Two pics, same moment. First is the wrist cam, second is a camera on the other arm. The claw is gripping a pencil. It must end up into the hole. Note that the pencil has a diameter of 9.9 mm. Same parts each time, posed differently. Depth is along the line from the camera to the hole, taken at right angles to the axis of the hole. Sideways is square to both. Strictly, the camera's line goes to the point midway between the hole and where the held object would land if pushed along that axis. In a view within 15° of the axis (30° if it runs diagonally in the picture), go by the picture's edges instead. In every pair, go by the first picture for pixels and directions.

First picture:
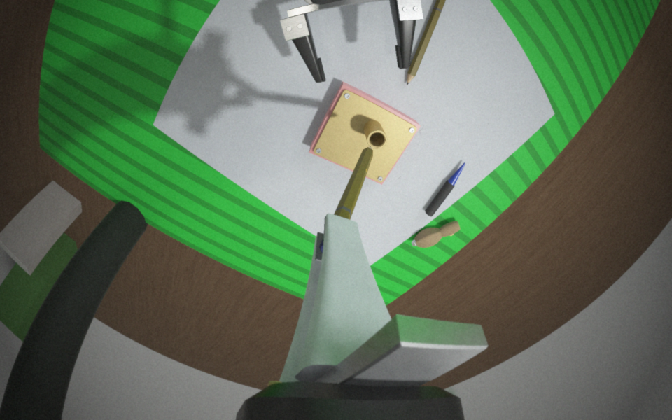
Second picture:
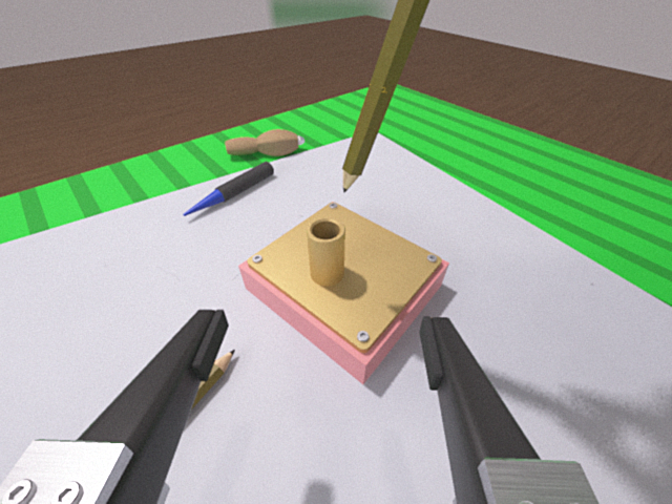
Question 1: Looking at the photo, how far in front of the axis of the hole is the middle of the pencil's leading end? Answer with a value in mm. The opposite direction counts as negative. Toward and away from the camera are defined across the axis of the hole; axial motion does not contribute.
7.1
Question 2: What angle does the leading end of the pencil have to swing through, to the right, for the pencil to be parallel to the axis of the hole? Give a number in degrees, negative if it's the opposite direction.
-15
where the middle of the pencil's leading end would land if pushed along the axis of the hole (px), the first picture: [367, 136]
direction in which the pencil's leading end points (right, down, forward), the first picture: [0.27, -0.59, 0.76]
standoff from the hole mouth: 26.7 mm

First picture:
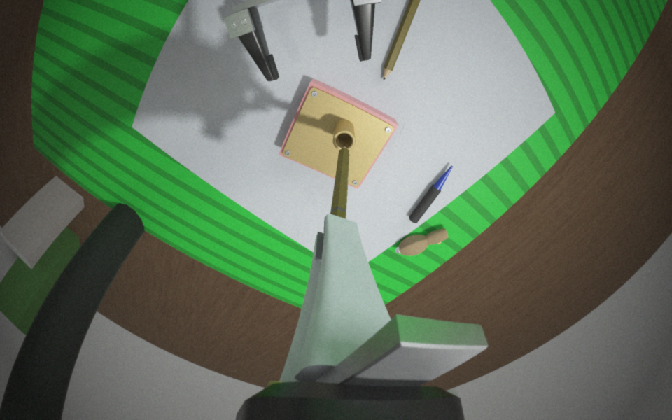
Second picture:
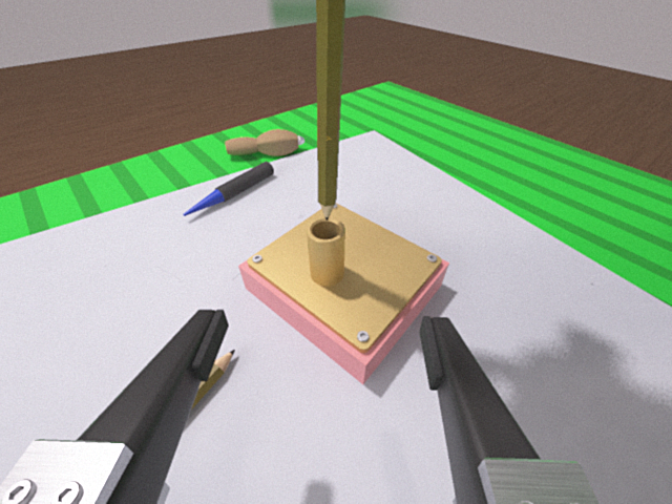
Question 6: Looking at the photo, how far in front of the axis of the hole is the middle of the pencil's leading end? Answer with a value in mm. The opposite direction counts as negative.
-4.4
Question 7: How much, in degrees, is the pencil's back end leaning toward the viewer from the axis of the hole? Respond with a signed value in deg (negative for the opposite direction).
0
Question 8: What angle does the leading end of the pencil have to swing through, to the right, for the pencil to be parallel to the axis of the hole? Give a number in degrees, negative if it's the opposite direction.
-2
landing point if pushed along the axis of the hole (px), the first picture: [344, 145]
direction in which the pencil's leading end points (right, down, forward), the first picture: [0.07, -0.60, 0.79]
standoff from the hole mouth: 2.2 mm

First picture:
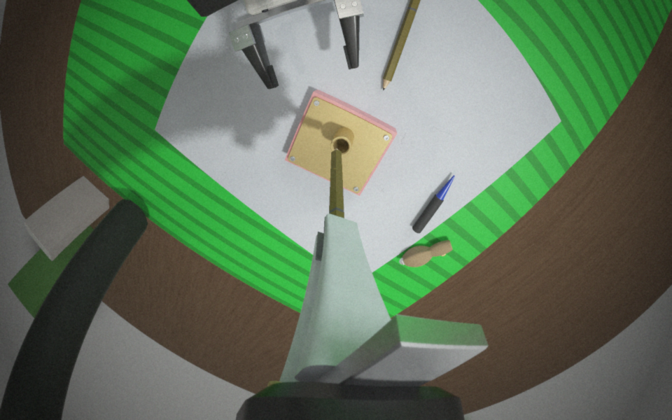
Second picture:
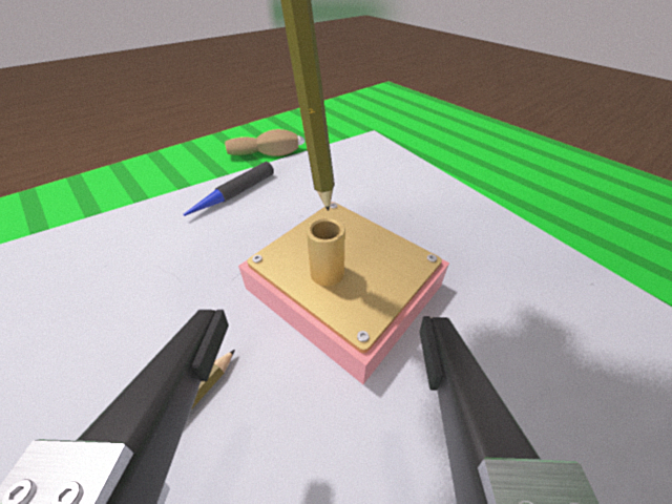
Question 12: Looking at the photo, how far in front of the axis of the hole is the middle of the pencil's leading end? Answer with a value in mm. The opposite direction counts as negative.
1.5
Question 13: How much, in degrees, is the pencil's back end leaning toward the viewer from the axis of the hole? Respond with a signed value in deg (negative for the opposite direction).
-1
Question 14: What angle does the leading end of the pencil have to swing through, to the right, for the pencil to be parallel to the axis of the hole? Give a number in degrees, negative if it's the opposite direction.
9
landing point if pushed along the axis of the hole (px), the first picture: [338, 144]
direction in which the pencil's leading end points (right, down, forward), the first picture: [0.00, -0.59, 0.81]
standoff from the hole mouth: 14.1 mm
